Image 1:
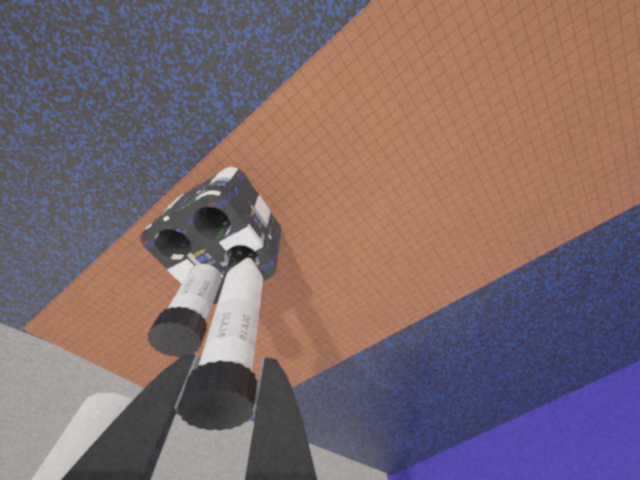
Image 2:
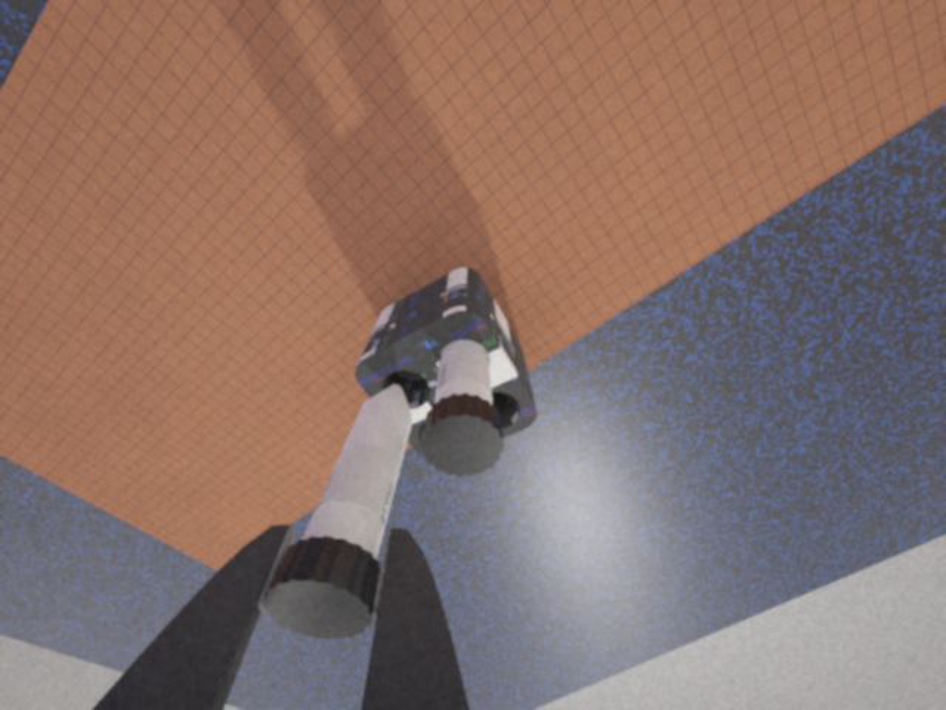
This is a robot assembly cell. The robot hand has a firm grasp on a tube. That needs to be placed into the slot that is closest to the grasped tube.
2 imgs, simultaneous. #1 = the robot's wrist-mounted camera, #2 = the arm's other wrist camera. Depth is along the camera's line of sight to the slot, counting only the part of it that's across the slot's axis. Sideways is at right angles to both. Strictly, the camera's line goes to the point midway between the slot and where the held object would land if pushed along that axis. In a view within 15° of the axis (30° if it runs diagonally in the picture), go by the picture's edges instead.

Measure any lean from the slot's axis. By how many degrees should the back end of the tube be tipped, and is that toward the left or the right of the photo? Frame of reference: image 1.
2°, toward the left.

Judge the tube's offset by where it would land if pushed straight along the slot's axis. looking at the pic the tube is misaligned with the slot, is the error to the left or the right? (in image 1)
to the right

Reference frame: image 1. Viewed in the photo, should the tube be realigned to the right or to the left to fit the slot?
Left

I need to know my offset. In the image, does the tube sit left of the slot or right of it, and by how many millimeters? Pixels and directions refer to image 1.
Right of it, 4.9 mm
